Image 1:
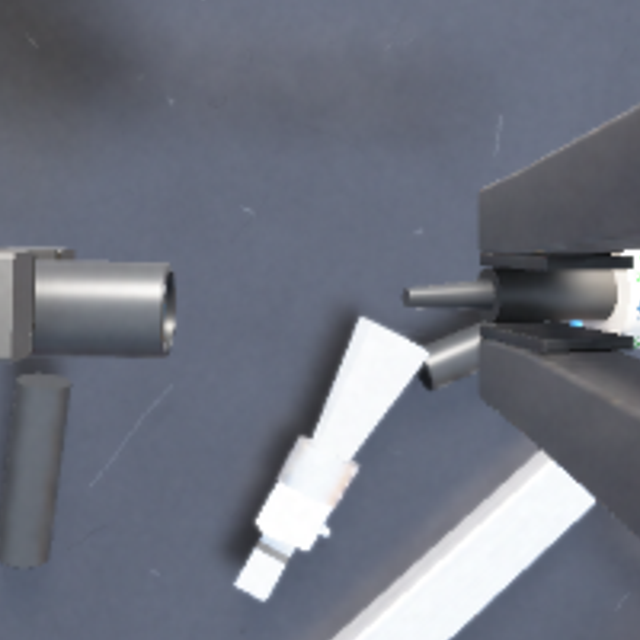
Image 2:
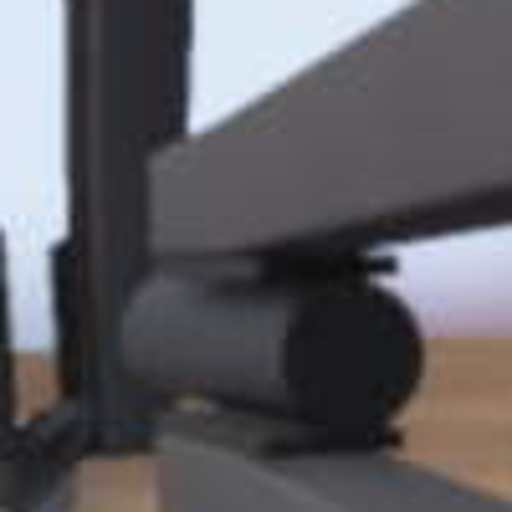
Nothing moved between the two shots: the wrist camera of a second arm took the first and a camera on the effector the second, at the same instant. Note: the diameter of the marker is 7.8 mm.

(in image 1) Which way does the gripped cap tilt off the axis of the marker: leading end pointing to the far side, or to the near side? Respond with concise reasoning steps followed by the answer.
If it were straight, the gripped cap would be seen about 77° from end-on
It's seen about 97° from end-on
Its back end leans 97 - 77 = 20° to the far side, so its leading end points to the near side
=> near side
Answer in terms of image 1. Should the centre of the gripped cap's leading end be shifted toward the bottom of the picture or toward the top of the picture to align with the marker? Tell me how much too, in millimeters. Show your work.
Leading end at (169, 310), marker at (406, 297)
Gap along the axis ≈ 27.5 mm
Pushed straight on, it lands at (401, 302)
Its miss has a component of 4.5 px toward the bottom of the picture
Scale that way ≈ 8.37 px/mm
Offset = 4.5 / 8.37 = 0.5 mm
=> 0.5 mm up
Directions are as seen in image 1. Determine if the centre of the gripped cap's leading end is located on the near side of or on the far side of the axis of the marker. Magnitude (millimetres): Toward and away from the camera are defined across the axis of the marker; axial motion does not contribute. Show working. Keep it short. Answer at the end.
Image 1: leading end at (169, 310), marker at (406, 297)
Image 2: leading end at (179, 334), marker at (82, 410)
Let g be the gap along the axis, d the offset away from image 1's camera, and s the offset downward in image 1
s ≈ 0.5 mm
In image 1 it looks 25.9 mm out along the axis: 0.92 g + 0.39 d = 25.9
In image 2 it looks 1.5 mm across the axis (right is positive): 0.79 d + 0.61 s = 1.5
Solving: g = 27.5 mm, d = 1.5 mm
=> 1.5 mm to the far side
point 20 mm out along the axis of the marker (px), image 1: (240, 303)
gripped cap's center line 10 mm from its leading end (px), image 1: (75, 309)
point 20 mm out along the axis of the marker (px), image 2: (143, 346)
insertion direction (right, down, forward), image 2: [-0.31, 0.34, 0.89]
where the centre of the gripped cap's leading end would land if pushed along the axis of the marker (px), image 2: (91, 424)
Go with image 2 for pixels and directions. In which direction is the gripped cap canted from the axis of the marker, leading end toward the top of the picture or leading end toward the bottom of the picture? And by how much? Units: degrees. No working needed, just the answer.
21° up
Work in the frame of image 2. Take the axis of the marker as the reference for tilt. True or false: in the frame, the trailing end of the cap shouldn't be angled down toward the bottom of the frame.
True
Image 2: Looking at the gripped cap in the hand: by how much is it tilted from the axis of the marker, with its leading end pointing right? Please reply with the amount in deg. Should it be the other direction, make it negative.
-1
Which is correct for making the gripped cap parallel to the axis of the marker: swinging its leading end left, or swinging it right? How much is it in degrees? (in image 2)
1° right
